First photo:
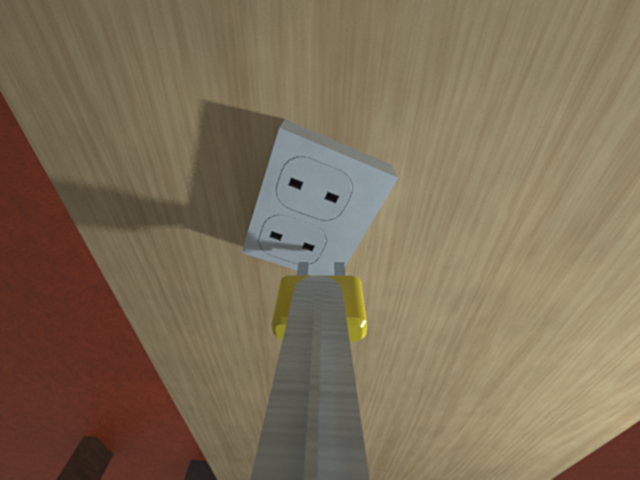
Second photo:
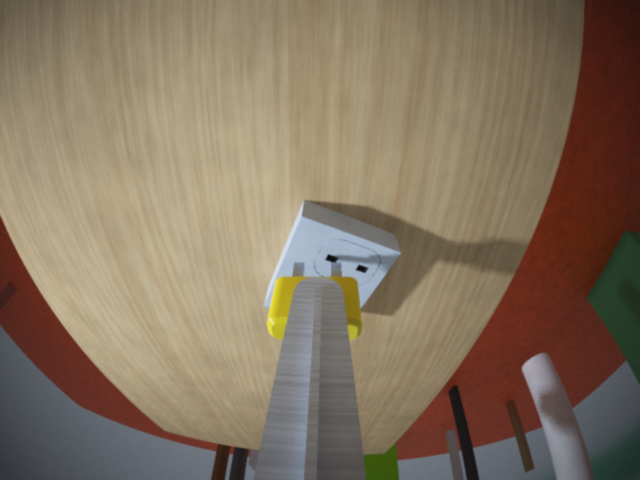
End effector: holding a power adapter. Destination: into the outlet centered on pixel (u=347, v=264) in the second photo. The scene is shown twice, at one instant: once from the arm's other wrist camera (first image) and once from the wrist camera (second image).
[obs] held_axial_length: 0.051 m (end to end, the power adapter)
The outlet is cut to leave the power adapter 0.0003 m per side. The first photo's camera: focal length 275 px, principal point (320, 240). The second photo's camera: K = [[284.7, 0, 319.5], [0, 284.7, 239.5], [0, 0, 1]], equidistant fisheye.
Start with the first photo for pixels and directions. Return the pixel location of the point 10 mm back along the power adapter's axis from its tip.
(321, 274)
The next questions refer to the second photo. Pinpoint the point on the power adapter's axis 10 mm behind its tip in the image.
(317, 275)
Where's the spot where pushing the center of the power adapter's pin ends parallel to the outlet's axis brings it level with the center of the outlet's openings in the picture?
(318, 253)
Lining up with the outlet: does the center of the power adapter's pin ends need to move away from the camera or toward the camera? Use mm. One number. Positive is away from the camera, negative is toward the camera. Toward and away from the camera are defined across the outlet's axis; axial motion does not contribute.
9
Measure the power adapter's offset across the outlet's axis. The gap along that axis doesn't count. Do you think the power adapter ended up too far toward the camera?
Yes
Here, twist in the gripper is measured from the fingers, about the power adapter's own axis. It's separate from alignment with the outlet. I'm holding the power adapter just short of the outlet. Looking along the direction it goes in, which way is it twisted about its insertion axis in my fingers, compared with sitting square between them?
Counterclockwise
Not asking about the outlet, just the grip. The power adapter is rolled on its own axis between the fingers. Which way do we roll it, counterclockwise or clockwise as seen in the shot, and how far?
Clockwise, 3°
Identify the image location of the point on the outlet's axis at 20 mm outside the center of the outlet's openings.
(348, 284)
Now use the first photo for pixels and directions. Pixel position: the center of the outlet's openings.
(292, 241)
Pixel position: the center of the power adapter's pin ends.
(321, 263)
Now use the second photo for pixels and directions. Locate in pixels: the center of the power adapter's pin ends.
(317, 264)
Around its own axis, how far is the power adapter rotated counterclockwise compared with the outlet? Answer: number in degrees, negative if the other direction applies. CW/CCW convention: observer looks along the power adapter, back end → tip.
23
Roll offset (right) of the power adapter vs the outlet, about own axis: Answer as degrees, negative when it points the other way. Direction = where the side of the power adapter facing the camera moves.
-23
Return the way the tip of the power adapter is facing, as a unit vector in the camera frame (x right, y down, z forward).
[0.03, -0.56, 0.83]
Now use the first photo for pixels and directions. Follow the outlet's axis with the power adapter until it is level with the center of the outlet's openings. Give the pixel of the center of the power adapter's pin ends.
(321, 252)
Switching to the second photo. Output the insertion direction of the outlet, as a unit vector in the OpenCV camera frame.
[0.03, -0.56, 0.83]
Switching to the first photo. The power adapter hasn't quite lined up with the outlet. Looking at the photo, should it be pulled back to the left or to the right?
It should be pulled back to the left.
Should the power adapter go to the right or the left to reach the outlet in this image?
The left
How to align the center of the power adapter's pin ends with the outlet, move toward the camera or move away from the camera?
Toward
